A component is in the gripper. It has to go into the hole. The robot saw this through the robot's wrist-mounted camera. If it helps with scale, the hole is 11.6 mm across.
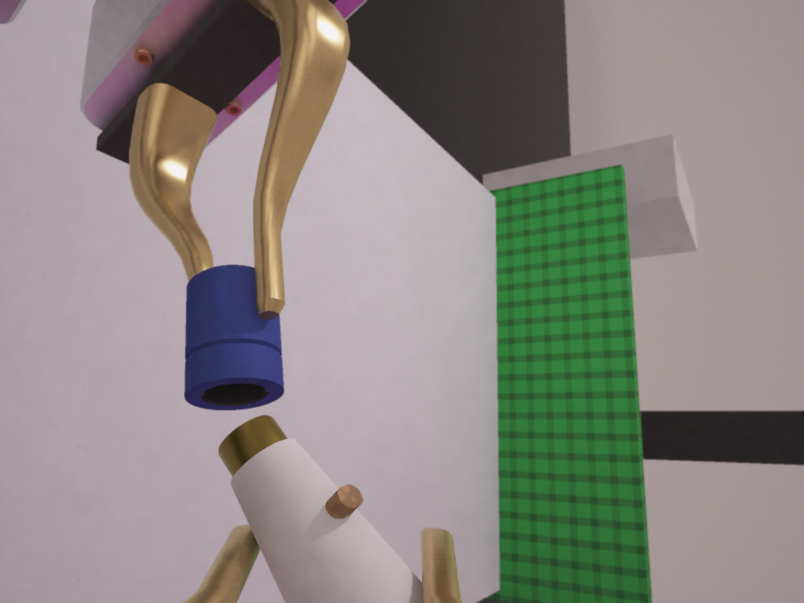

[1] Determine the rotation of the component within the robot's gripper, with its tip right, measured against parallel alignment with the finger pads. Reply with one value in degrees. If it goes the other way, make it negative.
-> -39
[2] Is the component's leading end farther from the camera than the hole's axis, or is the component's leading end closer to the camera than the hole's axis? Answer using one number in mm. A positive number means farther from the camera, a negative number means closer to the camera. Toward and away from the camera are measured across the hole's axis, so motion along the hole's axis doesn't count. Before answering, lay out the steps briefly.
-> Tip at (245, 434), hole at (235, 395)
Gap along the axis ≈ 11.6 mm
Pushed straight in, it lands at (243, 368)
Its miss has a component of 26.2 px closer to the camera
Scale that way ≈ 1.97 px/mm
Offset = 26.2 / 1.97 = 13.3 mm
Answer: -13.3
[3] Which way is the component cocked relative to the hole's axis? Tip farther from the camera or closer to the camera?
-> farther
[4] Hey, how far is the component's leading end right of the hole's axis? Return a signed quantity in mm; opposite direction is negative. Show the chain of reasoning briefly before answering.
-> Tip at (245, 434), hole at (235, 395)
Gap along the axis ≈ 11.6 mm
Pushed straight in, it lands at (243, 368)
Its miss has a component of 9.0 px right
Scale that way ≈ 5.74 px/mm
Offset = 9.0 / 5.74 = 1.6 mm
Answer: 1.6
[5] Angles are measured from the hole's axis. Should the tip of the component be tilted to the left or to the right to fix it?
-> The tip should be tilted to the right.
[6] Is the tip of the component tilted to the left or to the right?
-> The tip is tilted to the left.
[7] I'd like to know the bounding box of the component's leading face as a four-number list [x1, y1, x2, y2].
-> [218, 415, 271, 454]
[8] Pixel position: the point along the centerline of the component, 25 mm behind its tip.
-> (333, 567)
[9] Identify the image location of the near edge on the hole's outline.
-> (234, 384)
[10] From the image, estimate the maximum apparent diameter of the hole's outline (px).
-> 63 px
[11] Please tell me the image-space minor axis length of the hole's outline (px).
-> 21 px
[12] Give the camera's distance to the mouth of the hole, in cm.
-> 11.9 cm
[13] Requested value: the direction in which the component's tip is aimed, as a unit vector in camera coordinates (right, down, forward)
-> [-0.61, -0.70, 0.37]
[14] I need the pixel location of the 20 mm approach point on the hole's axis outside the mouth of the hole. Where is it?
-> (237, 503)
